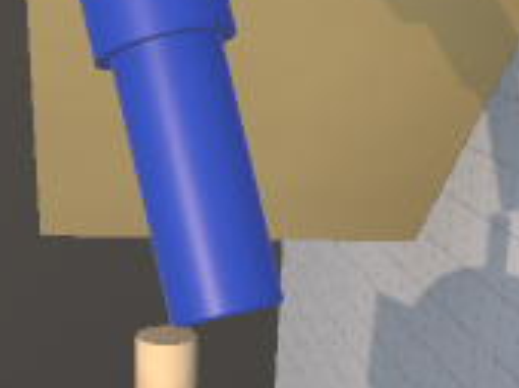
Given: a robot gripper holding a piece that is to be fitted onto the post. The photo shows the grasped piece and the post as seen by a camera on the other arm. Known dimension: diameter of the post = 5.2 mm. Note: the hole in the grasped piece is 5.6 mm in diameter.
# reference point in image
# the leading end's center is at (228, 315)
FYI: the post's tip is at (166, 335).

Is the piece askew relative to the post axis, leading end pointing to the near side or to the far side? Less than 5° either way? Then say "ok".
near side
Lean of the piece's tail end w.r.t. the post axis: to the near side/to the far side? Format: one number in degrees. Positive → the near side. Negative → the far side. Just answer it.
-18
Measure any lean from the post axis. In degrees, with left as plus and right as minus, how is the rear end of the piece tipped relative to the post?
+14°
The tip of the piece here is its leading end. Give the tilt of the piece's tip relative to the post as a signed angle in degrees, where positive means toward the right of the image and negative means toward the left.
+14°
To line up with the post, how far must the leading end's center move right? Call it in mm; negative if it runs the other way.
-5.3
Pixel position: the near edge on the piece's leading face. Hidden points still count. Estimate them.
(225, 317)
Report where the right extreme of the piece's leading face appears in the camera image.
(284, 302)
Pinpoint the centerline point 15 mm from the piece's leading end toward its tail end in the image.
(188, 145)
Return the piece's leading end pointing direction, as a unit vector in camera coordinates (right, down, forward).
[0.23, 0.97, -0.05]
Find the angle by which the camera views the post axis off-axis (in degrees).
71
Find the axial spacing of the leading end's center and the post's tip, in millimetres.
1.9
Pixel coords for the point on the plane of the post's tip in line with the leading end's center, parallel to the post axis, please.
(227, 336)
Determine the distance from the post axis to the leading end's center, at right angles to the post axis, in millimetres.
5.3
